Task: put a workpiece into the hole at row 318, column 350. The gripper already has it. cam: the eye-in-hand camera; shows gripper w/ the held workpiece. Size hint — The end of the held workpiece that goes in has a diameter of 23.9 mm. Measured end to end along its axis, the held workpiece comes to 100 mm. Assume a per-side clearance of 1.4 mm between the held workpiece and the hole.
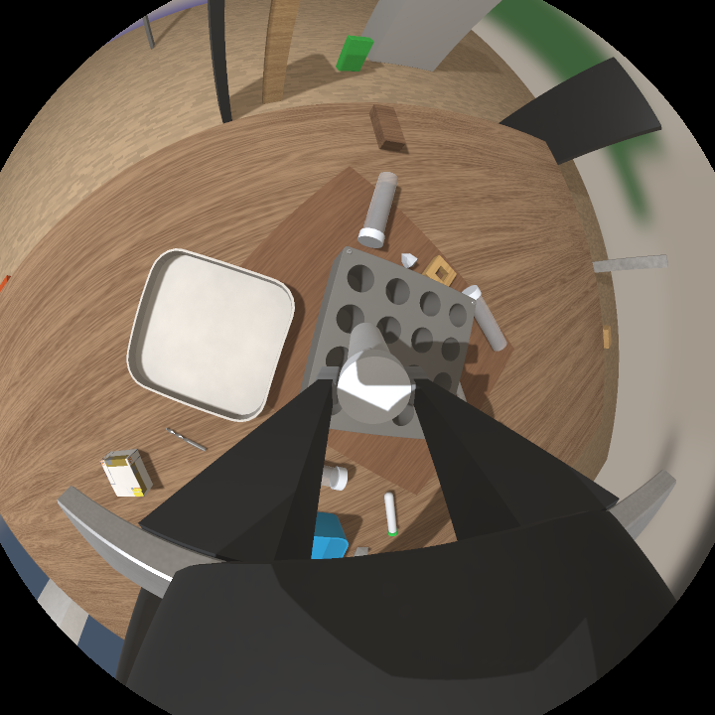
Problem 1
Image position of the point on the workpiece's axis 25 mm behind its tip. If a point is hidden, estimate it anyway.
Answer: x=367, y=345

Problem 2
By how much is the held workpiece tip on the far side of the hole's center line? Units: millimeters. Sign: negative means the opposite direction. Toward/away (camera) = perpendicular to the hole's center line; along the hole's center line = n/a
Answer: 0.7

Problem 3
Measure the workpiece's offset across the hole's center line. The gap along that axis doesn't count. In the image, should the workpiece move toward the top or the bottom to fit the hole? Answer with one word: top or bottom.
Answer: top

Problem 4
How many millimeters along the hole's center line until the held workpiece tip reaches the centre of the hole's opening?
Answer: Hard to tell from this far: probably 23 to 47 mm. A closer look would settle it.

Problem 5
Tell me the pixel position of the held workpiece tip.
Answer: x=366, y=337

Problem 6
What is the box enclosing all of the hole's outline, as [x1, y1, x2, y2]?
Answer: [336, 304, 364, 333]

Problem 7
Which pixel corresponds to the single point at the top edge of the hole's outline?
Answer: x=350, y=304

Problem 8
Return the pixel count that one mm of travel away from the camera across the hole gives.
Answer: 1.1

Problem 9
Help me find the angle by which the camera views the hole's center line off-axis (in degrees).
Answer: 16°

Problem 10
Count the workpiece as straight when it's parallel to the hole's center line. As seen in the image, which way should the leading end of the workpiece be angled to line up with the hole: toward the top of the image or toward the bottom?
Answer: bottom

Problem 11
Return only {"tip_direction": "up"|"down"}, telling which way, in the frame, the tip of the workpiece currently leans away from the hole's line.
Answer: {"tip_direction": "up"}

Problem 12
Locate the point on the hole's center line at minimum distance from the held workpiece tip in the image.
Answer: x=364, y=316

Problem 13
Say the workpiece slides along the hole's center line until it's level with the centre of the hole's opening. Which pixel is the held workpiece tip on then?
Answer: x=352, y=336

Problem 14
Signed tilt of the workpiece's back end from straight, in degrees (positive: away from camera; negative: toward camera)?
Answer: -18°

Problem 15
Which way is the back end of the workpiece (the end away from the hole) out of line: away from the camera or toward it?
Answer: Toward it

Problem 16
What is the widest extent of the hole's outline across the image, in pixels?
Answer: 29 px

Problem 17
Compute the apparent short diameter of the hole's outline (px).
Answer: 28 px

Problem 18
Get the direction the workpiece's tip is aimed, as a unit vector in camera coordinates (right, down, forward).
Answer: [0.00, -0.28, 0.96]

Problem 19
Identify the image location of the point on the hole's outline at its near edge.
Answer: x=336, y=319
